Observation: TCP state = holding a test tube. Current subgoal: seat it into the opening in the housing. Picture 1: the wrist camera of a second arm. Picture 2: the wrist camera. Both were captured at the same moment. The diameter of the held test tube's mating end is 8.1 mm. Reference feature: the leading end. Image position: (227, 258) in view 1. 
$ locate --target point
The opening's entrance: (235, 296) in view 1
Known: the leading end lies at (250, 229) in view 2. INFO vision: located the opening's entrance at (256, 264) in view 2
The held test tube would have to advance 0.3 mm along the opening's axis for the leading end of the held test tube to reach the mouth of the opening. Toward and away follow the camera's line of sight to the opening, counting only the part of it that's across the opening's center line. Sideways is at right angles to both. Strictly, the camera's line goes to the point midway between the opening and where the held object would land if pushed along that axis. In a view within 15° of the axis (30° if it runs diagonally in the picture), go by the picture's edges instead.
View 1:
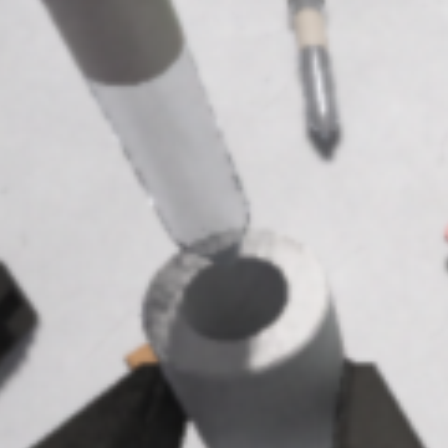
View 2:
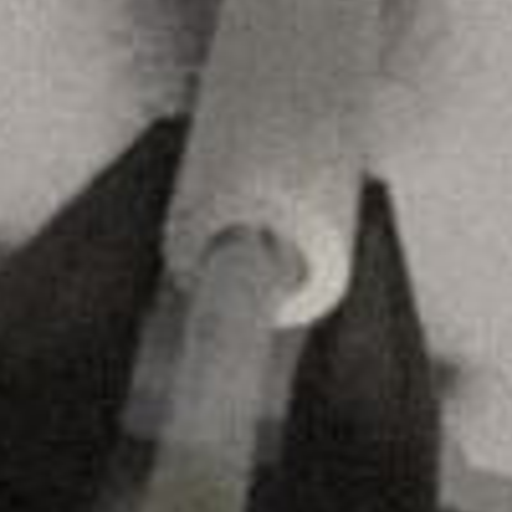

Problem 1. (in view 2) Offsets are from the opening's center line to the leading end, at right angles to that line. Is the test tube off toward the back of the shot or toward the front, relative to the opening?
Toward the front
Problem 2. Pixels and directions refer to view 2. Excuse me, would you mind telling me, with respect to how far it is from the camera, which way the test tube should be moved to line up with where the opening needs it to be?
Farther from the camera
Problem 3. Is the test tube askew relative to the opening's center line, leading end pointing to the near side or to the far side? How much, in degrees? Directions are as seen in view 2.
Near side, 7 degrees
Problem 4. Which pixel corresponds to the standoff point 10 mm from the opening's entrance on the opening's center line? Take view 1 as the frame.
(211, 231)
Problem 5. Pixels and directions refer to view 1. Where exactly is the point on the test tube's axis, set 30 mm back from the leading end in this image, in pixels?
(127, 41)
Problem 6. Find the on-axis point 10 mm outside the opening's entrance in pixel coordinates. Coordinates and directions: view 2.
(243, 336)
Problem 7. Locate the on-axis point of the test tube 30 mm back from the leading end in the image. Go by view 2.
(198, 490)
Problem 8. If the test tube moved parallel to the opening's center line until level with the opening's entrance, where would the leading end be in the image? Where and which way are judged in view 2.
(250, 227)
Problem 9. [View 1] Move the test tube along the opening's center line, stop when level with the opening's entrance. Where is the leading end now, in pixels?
(228, 260)
